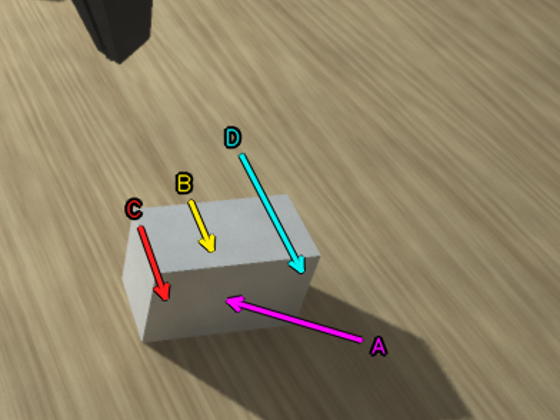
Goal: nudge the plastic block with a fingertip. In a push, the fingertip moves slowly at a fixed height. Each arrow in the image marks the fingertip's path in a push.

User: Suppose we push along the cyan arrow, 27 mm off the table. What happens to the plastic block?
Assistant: It slides, and turns clockwise by about 50° (seen from above).
